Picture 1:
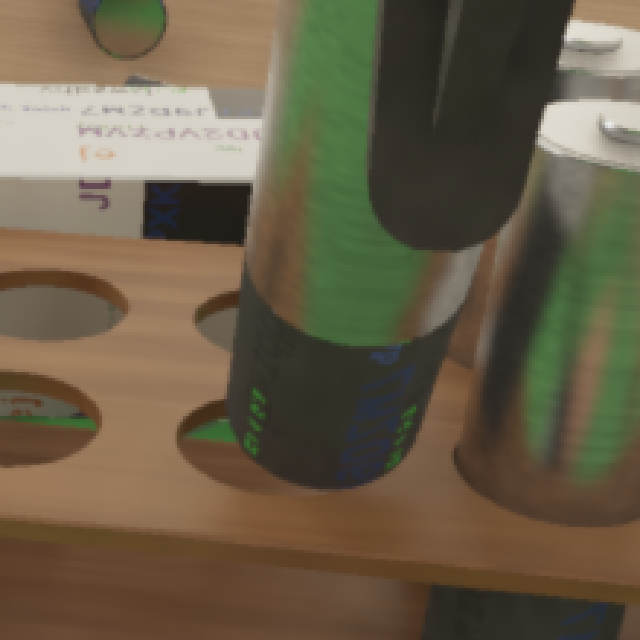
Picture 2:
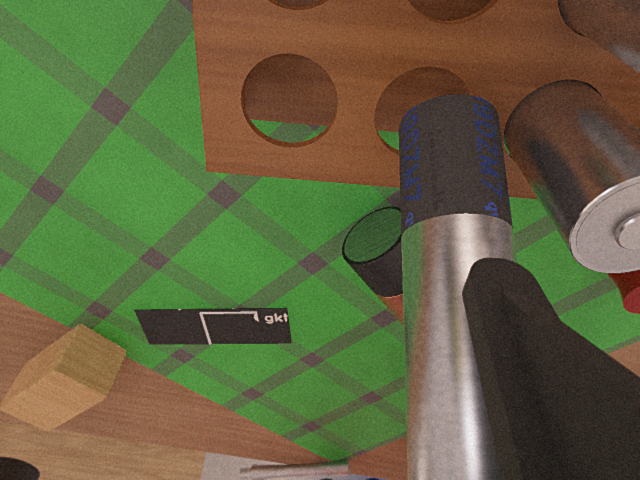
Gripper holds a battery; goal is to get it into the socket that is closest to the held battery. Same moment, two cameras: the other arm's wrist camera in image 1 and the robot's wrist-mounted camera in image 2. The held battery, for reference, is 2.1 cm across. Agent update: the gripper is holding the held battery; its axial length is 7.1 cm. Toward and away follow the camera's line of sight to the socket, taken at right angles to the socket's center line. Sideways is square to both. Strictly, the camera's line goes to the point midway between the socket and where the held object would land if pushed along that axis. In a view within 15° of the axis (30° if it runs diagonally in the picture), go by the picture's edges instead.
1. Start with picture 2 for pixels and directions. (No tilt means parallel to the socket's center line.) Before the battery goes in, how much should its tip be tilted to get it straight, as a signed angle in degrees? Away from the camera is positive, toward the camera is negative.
+25°
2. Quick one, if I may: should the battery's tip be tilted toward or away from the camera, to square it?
Away
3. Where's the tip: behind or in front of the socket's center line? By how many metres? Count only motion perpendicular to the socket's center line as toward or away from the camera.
behind, 0.0023 m
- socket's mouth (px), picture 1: [274, 443]
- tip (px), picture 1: [322, 408]
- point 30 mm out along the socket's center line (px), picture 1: [306, 186]
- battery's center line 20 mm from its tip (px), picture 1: [348, 296]
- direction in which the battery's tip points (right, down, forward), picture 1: [0.04, 0.51, 0.86]
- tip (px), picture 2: [447, 125]
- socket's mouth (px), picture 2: [422, 115]
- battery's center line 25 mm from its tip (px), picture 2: [455, 230]
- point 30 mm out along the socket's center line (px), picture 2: [448, 187]
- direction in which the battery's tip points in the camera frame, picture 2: [0.04, -0.93, 0.38]
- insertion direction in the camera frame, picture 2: [0.03, -0.64, 0.77]
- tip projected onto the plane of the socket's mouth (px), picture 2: [443, 116]
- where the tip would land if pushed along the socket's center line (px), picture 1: [317, 445]
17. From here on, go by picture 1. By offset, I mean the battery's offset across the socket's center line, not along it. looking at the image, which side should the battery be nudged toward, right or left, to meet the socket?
left
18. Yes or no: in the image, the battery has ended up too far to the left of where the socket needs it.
No
